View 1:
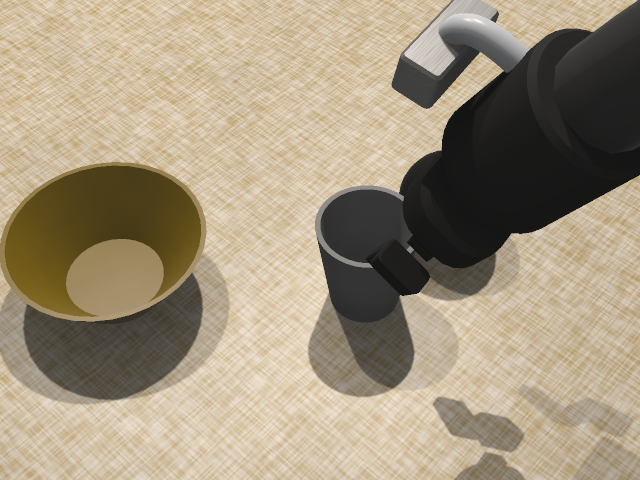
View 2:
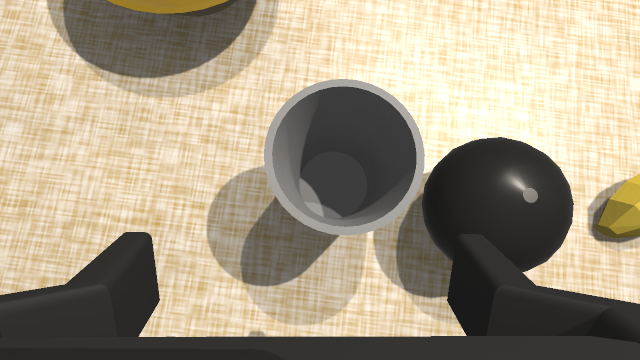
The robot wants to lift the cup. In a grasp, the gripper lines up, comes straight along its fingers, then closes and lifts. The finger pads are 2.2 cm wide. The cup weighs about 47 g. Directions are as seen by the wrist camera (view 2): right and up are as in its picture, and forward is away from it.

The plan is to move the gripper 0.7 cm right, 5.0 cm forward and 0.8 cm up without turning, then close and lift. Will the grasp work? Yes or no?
No
